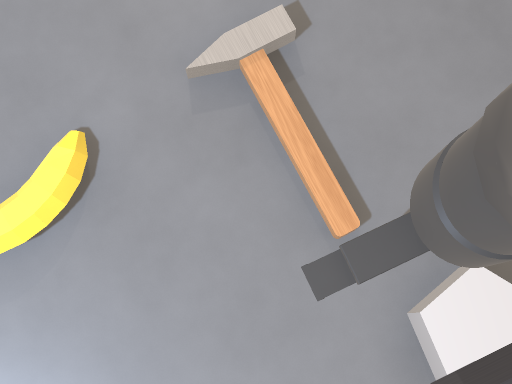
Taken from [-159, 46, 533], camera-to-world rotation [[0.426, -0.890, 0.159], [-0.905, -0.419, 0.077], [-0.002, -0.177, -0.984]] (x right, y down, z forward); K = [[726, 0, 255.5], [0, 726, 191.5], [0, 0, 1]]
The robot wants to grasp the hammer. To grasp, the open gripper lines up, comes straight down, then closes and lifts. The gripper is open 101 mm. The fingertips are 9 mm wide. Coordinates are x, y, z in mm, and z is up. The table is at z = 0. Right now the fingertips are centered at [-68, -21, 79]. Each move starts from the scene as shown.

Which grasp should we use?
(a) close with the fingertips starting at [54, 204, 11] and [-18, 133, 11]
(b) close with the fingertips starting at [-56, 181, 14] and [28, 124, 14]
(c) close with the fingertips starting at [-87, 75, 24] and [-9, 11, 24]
(a)

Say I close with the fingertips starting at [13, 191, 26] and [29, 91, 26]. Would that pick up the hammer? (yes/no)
no

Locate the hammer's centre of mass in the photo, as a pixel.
[253, 53]

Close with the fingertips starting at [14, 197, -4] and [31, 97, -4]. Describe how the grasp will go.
A finger hits the table on the way in.

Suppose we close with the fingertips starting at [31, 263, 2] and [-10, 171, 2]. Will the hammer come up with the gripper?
No.

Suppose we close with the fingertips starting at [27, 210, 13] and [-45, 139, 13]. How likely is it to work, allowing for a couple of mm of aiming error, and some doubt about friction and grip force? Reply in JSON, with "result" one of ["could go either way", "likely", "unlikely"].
{"result": "could go either way"}

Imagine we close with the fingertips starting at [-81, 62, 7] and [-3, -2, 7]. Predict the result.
It swings in the fingers, since they grip too far from its center of mass.
